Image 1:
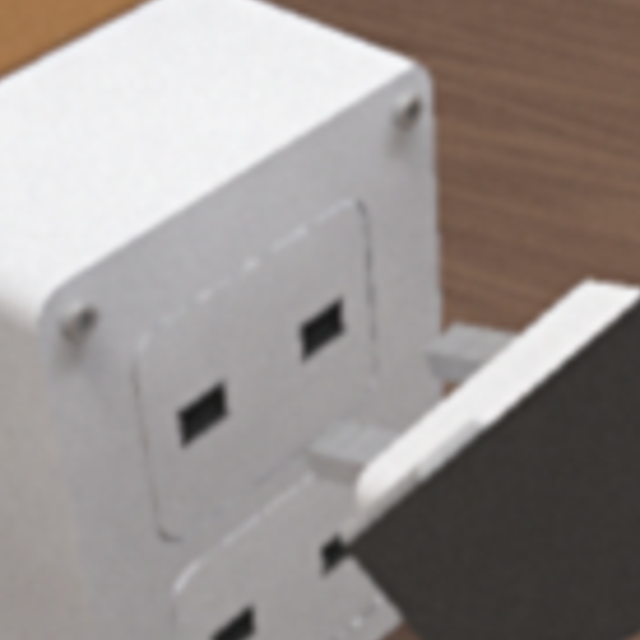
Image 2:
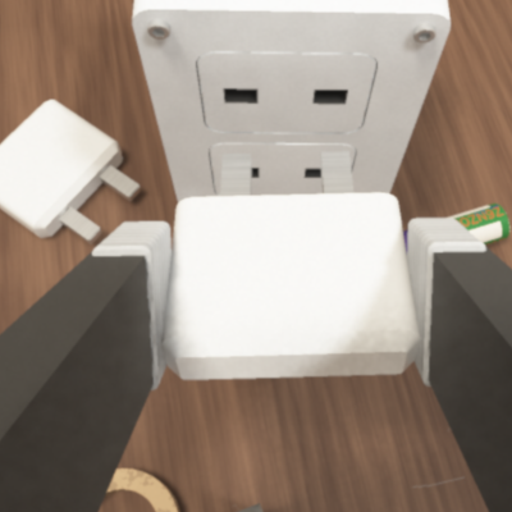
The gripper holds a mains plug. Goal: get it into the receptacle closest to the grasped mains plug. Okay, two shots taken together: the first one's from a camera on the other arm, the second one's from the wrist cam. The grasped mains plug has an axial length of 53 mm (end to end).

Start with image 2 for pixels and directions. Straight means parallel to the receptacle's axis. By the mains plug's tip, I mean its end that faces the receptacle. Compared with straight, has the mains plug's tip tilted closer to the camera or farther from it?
Farther from the camera.

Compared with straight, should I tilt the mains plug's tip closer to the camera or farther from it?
Closer to the camera.

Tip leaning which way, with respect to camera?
Away from the camera.

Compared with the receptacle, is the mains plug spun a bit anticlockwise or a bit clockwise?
anticlockwise

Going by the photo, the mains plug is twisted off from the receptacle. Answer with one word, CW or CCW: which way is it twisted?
CCW

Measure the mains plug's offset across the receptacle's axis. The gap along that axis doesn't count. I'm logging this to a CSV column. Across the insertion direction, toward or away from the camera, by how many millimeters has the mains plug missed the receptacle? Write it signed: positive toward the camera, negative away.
6

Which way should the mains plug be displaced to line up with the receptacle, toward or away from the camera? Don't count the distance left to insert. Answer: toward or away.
away

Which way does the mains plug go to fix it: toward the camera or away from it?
Away from the camera, 6 mm.
